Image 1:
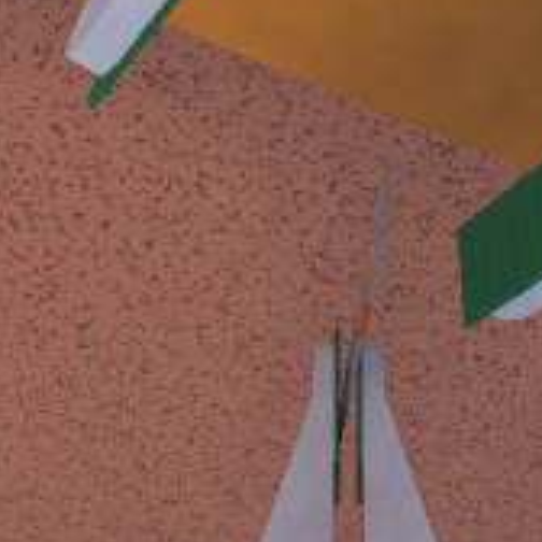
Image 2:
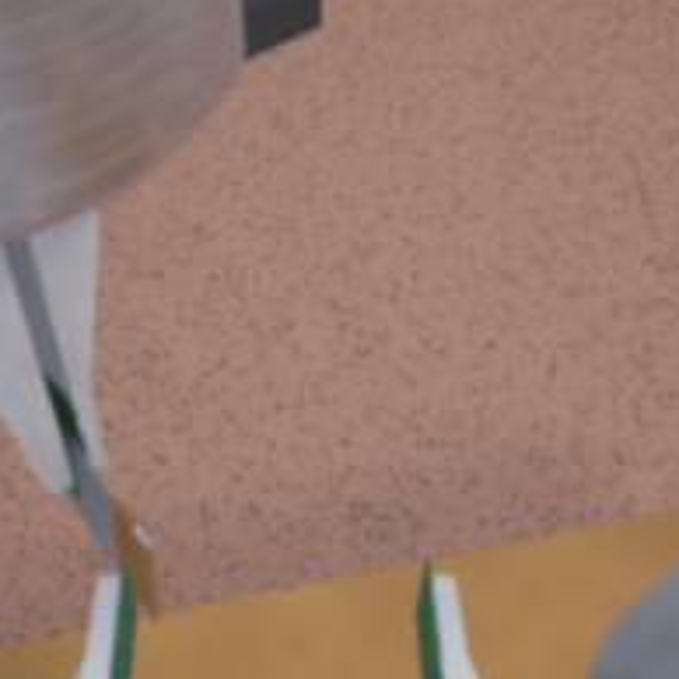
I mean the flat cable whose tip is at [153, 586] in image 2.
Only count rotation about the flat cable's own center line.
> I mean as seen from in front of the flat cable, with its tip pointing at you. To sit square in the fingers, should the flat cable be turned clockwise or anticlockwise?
Anticlockwise

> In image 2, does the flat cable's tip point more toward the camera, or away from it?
Toward

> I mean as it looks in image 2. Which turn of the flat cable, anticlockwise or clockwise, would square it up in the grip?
Anticlockwise

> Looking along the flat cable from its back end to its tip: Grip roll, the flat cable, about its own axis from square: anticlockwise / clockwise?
Anticlockwise

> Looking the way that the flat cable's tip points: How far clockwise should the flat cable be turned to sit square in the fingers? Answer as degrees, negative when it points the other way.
+7
